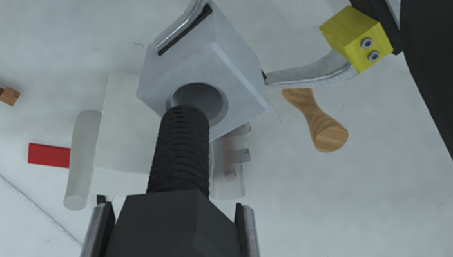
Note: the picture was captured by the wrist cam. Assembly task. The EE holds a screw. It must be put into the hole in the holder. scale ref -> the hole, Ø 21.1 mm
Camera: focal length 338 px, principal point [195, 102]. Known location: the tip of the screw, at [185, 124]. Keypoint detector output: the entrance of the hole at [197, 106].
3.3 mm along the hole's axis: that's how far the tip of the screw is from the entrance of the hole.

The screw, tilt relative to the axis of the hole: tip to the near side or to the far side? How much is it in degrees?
8° to the far side
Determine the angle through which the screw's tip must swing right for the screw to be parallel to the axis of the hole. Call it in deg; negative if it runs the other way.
-2
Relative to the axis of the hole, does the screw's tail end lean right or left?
left
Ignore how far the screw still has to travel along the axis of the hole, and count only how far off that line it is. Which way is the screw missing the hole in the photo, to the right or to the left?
It's missing it to the left.
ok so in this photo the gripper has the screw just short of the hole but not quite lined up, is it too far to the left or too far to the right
too far to the left
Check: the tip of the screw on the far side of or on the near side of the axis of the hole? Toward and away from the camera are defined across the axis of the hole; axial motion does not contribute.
far side
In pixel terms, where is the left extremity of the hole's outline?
[170, 105]
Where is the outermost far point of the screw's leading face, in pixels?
[184, 141]
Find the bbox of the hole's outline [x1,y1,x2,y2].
[170, 85, 223, 126]
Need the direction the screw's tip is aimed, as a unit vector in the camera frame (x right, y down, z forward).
[0.03, -0.51, 0.86]
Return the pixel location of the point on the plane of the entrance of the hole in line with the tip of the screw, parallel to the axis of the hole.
[185, 118]
